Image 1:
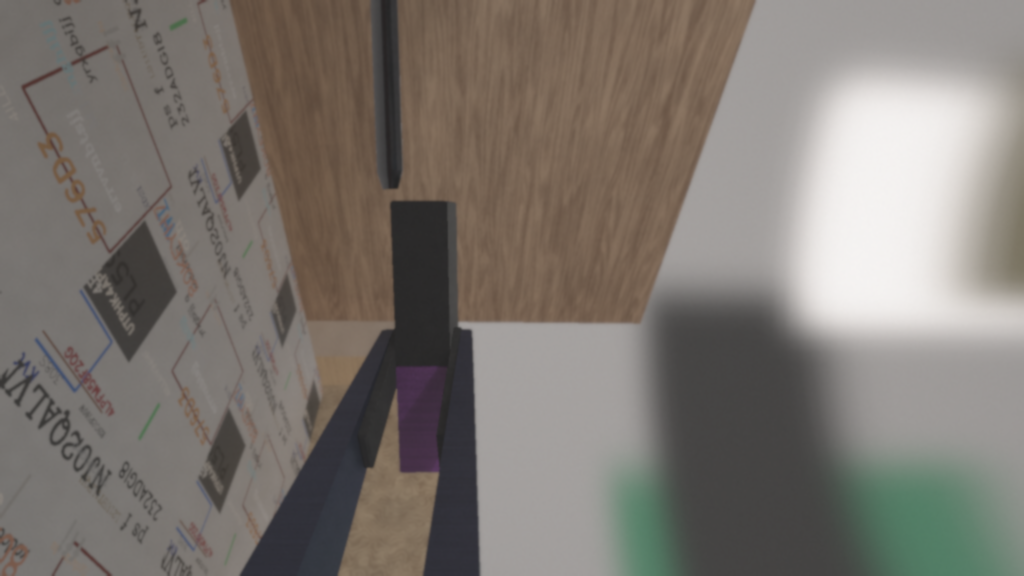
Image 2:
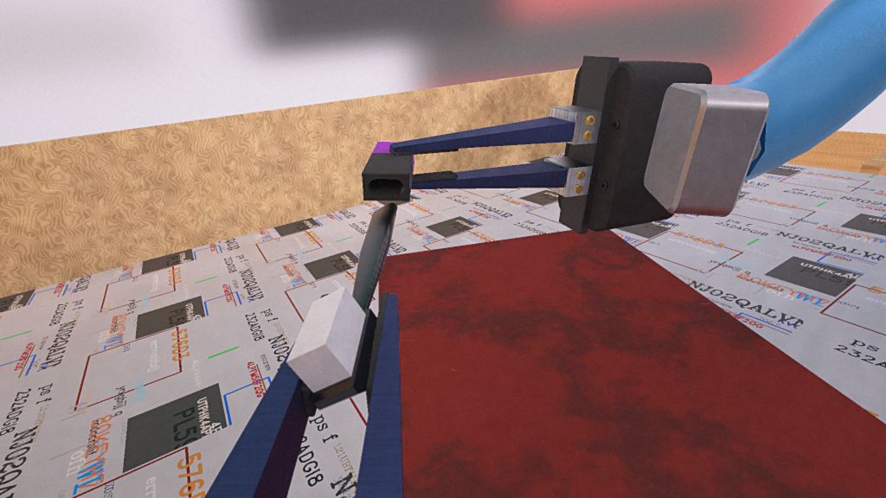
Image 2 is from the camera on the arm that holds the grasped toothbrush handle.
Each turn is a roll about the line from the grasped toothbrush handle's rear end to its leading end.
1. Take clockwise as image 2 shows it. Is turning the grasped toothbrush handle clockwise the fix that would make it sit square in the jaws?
yes

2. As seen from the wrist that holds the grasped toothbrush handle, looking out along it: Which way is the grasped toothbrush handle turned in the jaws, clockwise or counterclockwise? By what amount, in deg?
28° counterclockwise

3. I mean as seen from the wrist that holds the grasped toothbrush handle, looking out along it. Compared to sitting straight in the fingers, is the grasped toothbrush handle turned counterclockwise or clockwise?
counterclockwise
